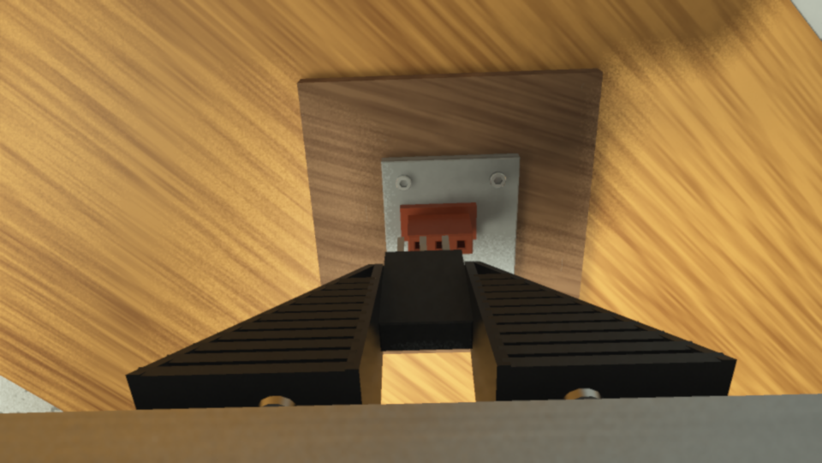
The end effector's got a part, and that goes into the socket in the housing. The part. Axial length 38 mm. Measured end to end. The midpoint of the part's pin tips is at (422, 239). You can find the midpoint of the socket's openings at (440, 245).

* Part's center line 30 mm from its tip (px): (425, 312)
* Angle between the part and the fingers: 0°
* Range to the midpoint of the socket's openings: 14.2 cm
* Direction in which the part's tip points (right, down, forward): [0.01, -0.44, 0.90]
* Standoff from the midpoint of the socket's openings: 4.8 mm
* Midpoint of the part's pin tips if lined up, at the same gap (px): (441, 254)
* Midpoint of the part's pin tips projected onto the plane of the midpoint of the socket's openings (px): (422, 230)
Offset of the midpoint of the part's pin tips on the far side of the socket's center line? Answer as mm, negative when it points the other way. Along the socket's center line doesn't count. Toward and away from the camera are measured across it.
-4.4
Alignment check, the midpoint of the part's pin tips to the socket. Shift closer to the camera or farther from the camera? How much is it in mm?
Farther, 4.4 mm
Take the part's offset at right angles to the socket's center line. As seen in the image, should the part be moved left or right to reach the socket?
Right
